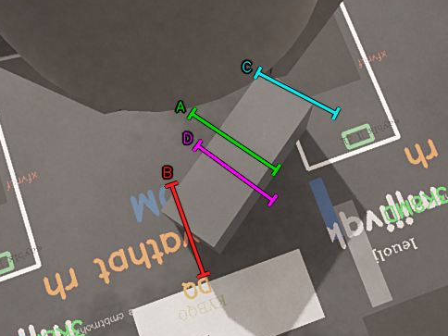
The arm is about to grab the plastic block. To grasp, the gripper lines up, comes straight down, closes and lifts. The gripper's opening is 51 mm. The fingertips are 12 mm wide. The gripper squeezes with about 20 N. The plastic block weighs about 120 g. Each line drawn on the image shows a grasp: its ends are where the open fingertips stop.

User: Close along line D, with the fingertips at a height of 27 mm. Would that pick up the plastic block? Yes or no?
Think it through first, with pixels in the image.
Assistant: Open fingertips: (197, 145) and (272, 200)
Way in: clear.
The fingers overlap it by 19 mm from their tips.
Width at the pads: 32 mm
Once gripped, the pads press on it head-on.
Weight: about 120 g
Center of mass: (240, 166), 5 mm horizontally from the middle of where it's gripped
The pads can hold that.
Answer: Yes
